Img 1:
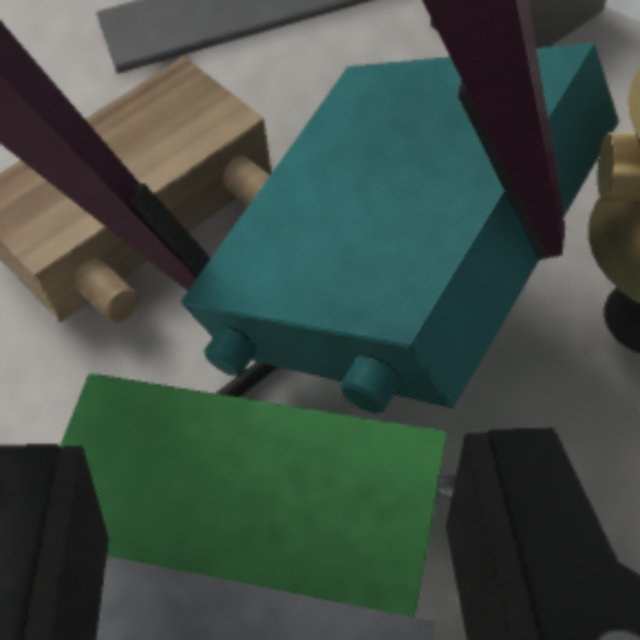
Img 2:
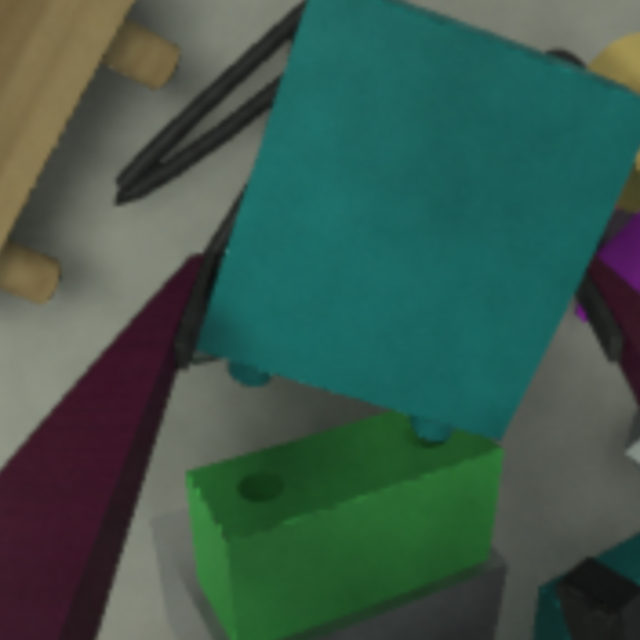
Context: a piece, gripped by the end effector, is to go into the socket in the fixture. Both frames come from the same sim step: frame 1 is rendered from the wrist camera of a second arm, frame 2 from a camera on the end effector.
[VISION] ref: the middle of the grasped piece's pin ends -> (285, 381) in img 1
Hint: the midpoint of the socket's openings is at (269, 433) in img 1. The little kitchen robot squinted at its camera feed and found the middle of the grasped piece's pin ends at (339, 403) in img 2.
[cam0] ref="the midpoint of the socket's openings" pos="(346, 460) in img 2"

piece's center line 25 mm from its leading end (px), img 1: (360, 265)
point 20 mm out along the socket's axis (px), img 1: (298, 329)
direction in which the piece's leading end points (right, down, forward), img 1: [-0.51, 0.82, -0.26]
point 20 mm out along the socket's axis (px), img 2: (347, 366)
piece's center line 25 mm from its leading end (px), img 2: (390, 280)
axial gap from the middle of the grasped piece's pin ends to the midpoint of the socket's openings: 11 mm
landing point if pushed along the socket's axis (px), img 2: (339, 454)
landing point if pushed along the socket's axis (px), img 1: (269, 439)
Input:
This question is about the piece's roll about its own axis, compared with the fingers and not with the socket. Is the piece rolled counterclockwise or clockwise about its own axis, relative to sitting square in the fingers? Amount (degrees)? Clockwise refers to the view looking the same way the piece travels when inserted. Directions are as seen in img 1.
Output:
1° counterclockwise
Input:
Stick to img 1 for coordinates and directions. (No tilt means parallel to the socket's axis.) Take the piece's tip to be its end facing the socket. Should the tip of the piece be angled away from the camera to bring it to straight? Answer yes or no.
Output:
no
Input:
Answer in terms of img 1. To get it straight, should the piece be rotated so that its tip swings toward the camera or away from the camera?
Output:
Toward the camera
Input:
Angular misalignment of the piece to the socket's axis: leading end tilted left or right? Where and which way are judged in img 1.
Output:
left
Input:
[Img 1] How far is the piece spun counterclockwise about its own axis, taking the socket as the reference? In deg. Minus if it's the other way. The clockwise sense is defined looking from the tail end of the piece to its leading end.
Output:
-28
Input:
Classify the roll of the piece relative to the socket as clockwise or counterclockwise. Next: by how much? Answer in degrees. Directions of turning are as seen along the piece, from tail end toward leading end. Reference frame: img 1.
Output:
28° clockwise
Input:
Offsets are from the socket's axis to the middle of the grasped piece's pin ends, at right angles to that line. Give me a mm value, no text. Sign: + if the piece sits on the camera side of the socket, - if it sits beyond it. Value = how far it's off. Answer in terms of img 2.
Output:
-2
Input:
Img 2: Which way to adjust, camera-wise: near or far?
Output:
Near.
